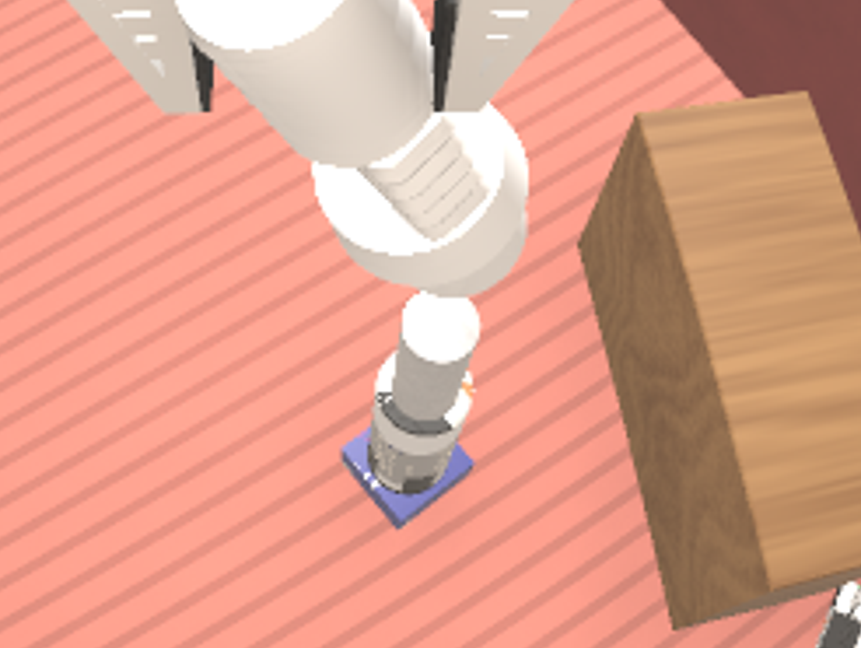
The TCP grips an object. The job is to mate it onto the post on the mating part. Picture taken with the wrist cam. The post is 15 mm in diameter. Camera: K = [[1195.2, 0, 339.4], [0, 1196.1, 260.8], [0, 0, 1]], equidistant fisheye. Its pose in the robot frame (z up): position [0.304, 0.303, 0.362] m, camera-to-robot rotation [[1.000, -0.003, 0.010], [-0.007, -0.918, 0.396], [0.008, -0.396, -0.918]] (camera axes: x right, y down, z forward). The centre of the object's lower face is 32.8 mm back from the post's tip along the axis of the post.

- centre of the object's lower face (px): (455, 228)
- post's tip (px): (441, 324)
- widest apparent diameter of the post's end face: 79 px
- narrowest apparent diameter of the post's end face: 73 px
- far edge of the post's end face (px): (449, 289)
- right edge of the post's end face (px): (479, 333)
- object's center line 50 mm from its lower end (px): (373, 111)
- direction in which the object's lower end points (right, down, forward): [0.30, 0.27, 0.91]
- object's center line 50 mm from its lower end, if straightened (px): (492, 65)
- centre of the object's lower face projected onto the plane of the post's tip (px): (439, 300)
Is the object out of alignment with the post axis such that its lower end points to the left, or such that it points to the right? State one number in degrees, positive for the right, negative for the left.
+16
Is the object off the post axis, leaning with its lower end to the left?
no
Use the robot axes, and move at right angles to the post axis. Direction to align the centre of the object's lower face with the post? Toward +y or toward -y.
-y
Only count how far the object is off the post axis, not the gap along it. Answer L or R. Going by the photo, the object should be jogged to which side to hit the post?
R
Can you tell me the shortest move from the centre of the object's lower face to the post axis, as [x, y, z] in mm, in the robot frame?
[0.2, -4.9, 0.0]
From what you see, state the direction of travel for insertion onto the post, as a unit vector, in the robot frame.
[0.00, 0.00, -1.00]
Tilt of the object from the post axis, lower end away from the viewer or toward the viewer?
away
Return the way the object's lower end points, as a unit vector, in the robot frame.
[0.31, 0.11, -0.95]
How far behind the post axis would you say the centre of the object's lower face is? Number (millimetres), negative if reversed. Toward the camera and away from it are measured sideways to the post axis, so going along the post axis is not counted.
+4.7
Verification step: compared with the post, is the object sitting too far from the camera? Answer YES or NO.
YES
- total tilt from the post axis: 19°
